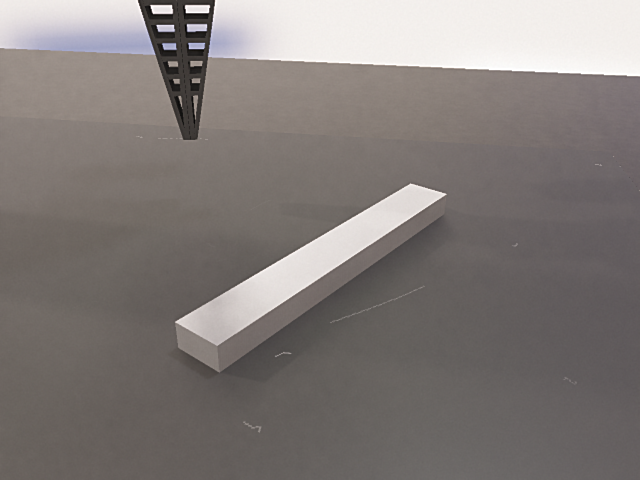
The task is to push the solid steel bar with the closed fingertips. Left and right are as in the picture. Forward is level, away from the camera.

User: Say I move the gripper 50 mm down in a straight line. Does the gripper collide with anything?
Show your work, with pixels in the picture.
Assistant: Path of the gripper's tip: [190, 135] to [197, 206]
Height above the table: 44 mm to -6 mm
After 46 mm, a finger hits the table at [203, 194].
Answer: Yes
